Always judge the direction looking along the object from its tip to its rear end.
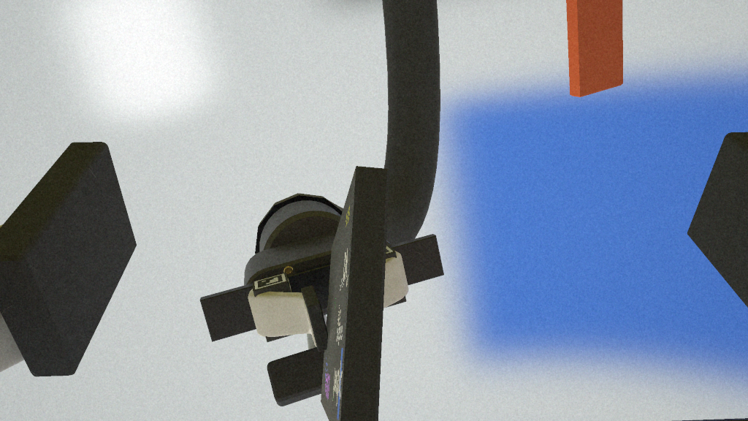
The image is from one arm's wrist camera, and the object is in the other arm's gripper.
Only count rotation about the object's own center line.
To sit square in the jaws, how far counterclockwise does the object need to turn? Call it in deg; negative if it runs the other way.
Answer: 19
